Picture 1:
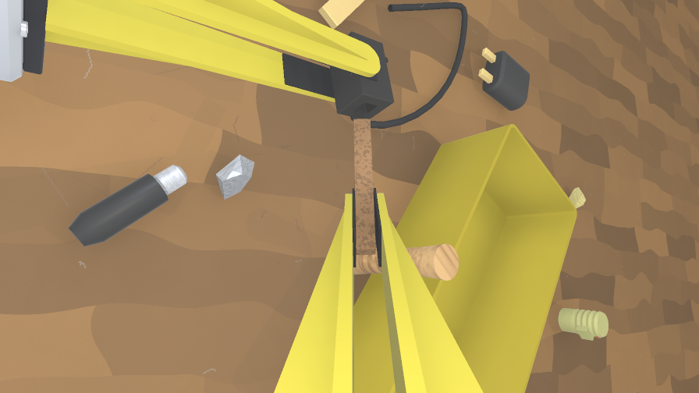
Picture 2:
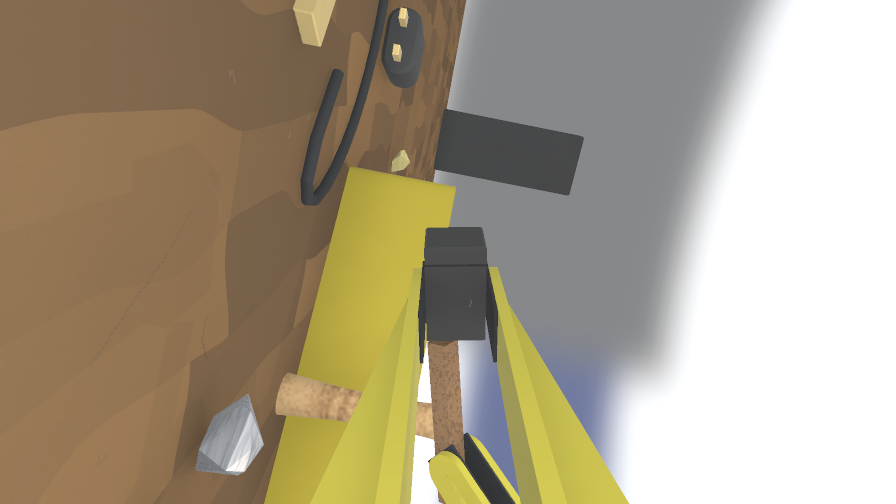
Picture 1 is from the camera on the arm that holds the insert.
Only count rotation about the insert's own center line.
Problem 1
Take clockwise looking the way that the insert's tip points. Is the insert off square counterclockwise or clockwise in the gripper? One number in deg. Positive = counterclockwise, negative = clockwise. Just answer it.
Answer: 0
